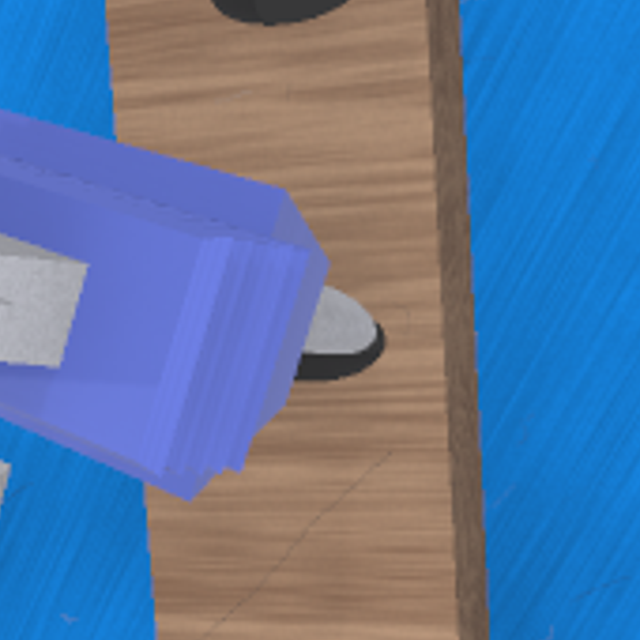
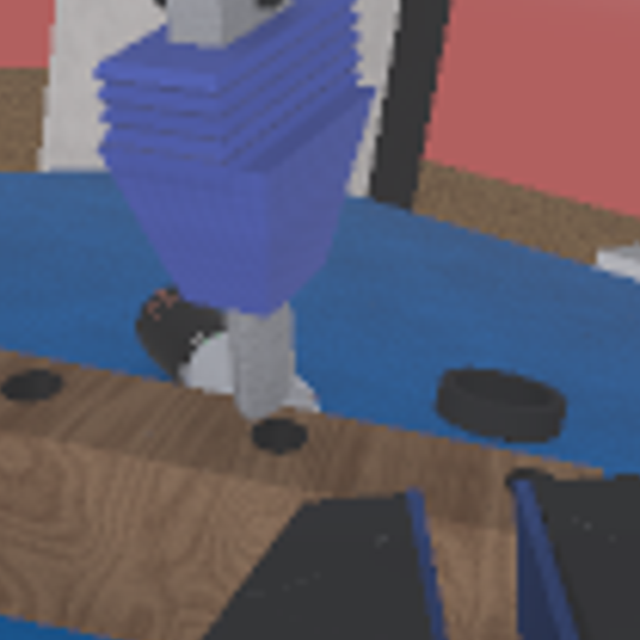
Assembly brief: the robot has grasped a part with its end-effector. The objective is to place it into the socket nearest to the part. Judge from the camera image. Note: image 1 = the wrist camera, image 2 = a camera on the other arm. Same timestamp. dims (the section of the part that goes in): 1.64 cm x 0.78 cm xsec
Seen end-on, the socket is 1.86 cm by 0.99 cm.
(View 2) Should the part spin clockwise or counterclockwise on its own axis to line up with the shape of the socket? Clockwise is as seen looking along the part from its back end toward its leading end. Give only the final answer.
counterclockwise
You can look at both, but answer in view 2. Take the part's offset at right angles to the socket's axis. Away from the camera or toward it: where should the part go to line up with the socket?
Toward it
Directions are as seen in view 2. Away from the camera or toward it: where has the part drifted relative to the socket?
Away from it
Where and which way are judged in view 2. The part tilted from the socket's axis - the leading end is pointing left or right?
right
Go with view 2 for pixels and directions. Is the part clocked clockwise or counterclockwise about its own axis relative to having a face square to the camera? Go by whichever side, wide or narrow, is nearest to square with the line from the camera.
clockwise
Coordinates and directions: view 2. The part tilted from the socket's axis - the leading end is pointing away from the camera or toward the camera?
away
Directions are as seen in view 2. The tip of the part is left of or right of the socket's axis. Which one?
left
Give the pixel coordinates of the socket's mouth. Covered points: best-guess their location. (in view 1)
(308, 343)
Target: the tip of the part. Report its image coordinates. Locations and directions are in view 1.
(329, 318)
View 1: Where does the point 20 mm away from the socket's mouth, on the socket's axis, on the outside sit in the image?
(272, 368)
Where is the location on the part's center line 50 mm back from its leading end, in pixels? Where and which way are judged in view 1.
(90, 293)
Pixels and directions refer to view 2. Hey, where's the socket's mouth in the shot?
(279, 435)
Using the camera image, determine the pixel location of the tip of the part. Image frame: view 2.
(266, 402)
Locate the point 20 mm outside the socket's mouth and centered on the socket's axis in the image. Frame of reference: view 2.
(298, 323)
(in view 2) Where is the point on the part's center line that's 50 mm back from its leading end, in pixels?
(241, 126)
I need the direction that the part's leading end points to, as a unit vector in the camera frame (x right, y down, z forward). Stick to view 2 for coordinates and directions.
[0.07, 0.83, 0.55]
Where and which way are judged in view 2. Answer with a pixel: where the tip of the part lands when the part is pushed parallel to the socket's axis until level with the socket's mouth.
(262, 424)
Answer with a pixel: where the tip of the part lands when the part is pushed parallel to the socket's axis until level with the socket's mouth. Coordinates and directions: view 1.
(336, 313)
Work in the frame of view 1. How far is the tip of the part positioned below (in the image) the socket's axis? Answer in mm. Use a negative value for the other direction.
-3.9
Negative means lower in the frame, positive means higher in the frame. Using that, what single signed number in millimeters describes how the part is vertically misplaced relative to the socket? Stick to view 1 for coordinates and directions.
+3.9 mm
